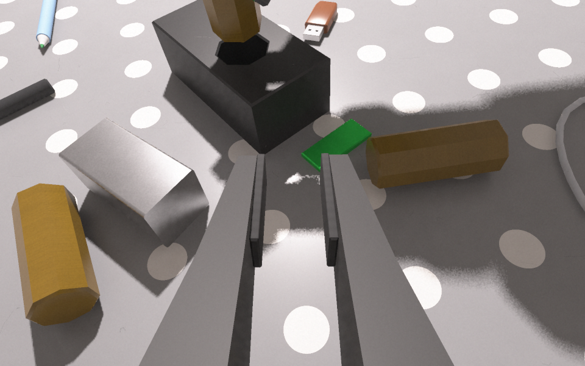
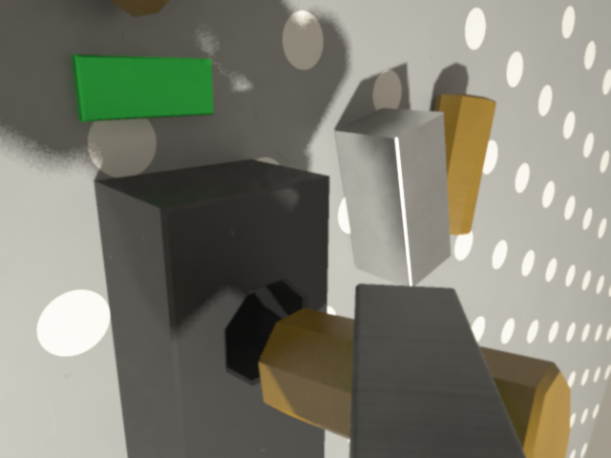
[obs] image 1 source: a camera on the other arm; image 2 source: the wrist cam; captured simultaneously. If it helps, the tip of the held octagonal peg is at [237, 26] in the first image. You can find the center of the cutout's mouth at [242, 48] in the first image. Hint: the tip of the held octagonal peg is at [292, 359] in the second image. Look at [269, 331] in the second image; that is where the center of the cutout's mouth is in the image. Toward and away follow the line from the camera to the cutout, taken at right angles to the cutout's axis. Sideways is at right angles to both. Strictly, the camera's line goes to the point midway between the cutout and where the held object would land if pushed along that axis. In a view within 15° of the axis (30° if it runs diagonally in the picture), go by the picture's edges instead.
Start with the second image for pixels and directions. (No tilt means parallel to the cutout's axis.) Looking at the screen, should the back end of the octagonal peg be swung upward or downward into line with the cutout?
downward
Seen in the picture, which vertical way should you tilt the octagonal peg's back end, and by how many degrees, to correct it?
Down, 10.7°
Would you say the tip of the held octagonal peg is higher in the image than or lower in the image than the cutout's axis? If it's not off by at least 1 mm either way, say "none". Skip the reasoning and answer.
Lower
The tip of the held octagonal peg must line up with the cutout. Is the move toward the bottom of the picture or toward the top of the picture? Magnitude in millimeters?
Up, 2.9 mm
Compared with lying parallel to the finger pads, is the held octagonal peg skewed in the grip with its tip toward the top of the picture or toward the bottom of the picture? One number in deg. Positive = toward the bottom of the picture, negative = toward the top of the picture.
8.6
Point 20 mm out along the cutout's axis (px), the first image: [235, 14]
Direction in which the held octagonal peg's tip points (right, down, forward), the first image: [0.06, 0.41, 0.91]
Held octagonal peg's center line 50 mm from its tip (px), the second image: [481, 418]
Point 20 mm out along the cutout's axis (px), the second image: [319, 361]
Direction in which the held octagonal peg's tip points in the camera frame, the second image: [-0.76, -0.05, 0.65]
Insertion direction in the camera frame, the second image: [-0.69, -0.22, 0.69]
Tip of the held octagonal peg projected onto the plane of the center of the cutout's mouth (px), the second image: [265, 342]
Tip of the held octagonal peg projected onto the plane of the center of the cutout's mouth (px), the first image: [241, 44]
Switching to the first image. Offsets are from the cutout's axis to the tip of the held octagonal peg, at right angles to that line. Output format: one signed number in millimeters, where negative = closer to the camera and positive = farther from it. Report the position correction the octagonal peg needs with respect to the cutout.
-3.0
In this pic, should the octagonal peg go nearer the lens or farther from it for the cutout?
Nearer
